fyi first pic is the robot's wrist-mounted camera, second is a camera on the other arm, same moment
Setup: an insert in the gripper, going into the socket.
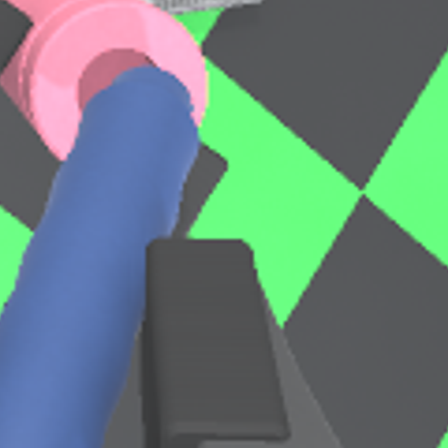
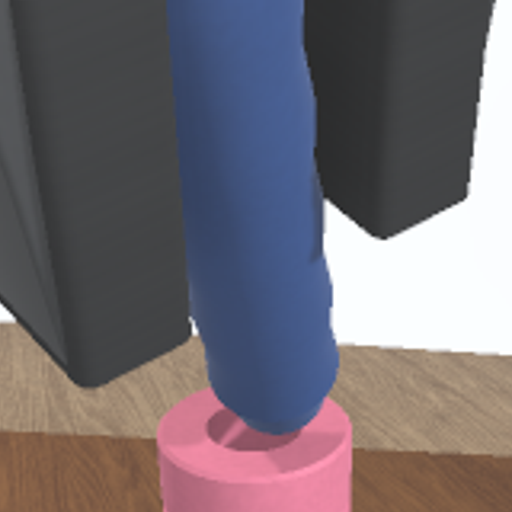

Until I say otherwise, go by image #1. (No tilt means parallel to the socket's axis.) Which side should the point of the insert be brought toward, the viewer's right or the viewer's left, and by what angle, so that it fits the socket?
The viewer's left, 21.7°
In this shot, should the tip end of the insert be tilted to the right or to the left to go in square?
It should be tilted to the left.
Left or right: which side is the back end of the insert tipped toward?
Left
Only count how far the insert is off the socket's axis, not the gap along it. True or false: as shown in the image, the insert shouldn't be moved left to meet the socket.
False
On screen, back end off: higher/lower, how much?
Lower, 22.4°
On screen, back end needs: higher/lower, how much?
Higher, 22.4°
